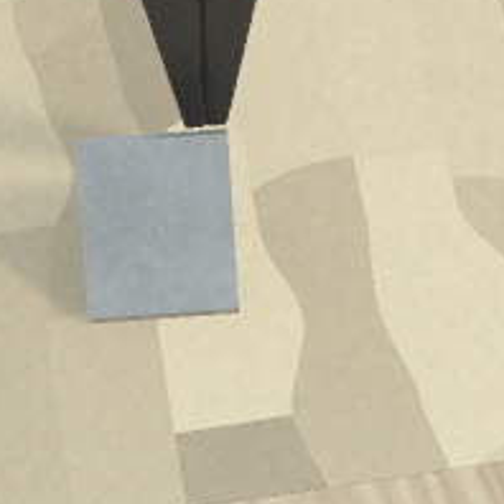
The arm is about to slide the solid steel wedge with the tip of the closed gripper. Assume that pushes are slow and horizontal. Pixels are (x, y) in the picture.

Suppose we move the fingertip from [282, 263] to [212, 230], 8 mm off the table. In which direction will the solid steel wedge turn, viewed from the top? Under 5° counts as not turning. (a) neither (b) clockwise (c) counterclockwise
c
